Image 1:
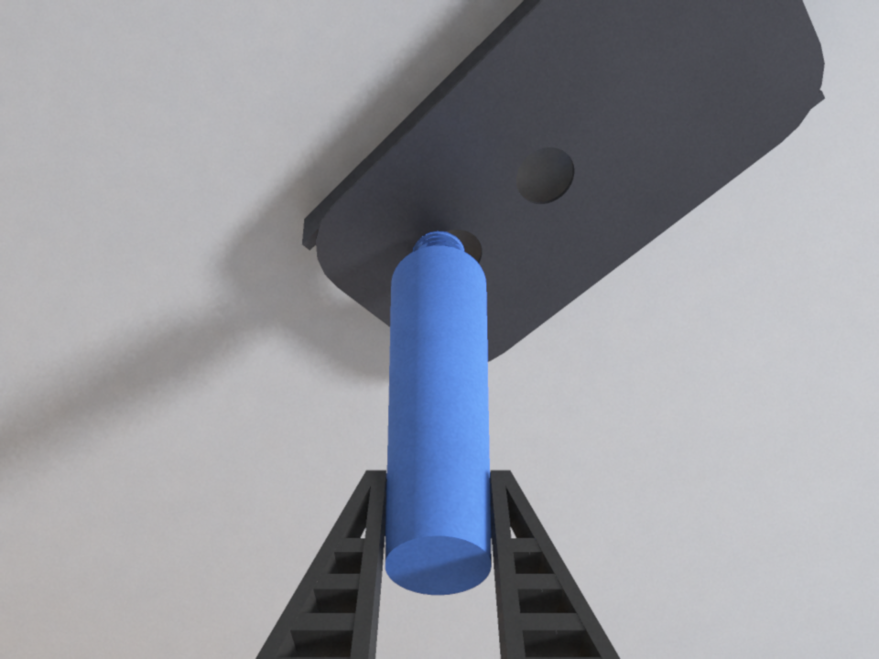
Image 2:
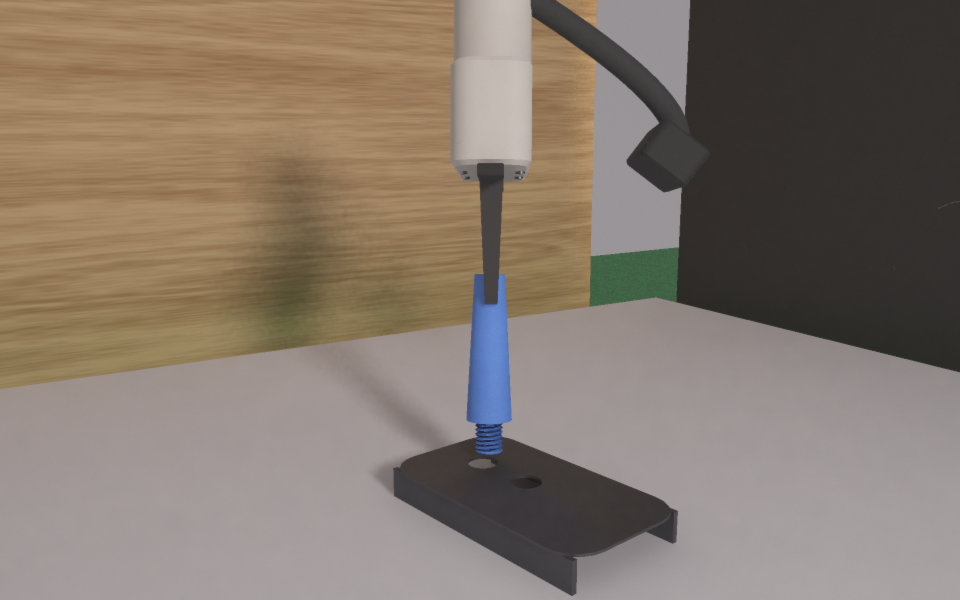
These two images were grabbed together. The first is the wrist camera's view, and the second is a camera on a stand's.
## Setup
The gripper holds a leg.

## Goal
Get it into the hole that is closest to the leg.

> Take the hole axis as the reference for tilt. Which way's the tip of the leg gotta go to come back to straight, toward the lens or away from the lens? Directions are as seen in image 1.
Toward
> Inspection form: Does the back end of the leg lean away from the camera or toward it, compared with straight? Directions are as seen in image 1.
The back end leans 2° toward the camera.
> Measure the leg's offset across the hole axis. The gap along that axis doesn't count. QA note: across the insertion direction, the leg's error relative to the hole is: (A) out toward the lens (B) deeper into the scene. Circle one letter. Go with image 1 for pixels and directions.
A
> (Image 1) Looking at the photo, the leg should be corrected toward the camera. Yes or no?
No
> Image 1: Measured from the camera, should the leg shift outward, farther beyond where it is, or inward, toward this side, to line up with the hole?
Outward
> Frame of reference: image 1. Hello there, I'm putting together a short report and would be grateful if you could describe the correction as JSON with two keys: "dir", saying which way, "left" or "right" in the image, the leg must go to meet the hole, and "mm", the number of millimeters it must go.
{"dir": "right", "mm": 5}
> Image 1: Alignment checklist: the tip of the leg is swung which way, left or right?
right
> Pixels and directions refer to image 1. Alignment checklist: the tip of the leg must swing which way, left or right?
left
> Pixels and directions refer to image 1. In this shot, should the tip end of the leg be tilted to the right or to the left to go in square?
It should be tilted to the left.
